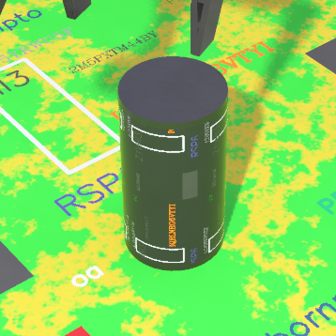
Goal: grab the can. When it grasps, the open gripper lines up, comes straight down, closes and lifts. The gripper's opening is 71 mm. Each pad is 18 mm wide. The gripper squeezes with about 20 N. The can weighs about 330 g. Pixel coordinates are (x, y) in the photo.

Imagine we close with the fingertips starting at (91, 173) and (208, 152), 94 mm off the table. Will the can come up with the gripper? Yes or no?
No
